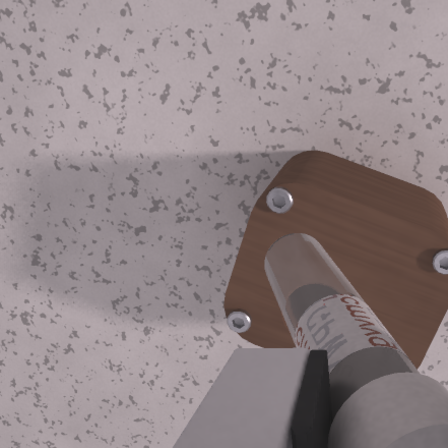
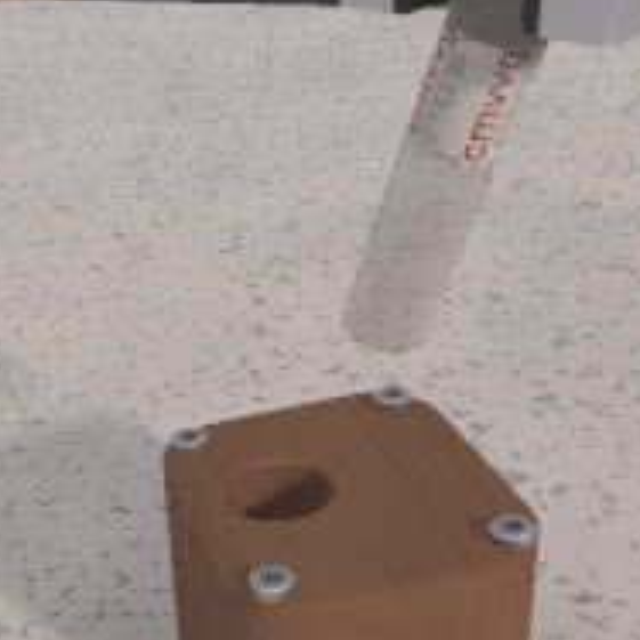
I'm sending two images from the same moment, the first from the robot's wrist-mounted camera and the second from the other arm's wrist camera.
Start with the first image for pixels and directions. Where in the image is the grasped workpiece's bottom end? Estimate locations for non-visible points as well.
(294, 261)
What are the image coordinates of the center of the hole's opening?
(315, 314)
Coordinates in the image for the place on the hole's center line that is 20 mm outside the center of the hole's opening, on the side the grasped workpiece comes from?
(304, 359)
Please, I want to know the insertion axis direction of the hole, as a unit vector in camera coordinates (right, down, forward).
[0.11, -0.34, 0.94]
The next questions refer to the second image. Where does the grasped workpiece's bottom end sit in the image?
(383, 327)
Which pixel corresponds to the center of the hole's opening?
(277, 488)
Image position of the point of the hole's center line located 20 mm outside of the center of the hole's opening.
(273, 368)
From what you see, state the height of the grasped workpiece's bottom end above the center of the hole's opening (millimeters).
18.0 mm
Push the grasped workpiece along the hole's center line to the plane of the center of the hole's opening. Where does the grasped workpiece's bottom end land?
(381, 433)
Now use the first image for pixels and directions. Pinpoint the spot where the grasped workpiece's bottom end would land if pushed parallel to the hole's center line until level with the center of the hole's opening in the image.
(306, 231)
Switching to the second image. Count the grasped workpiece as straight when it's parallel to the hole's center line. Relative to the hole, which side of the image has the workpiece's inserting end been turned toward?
Left
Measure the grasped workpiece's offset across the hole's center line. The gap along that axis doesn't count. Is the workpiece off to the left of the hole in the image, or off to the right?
It's off to the right.
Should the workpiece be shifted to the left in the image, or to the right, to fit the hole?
It should be shifted to the left.
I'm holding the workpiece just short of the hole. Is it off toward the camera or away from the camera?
It's off away from the camera.
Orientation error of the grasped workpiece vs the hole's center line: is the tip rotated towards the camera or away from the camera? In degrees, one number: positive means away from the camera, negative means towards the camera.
14
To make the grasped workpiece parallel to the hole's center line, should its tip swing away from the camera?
no
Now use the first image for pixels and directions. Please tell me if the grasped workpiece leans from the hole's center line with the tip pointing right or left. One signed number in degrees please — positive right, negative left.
-18
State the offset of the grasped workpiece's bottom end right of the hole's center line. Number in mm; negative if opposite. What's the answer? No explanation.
-8.1
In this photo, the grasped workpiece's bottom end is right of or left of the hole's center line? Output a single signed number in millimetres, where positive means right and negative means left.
-8.1
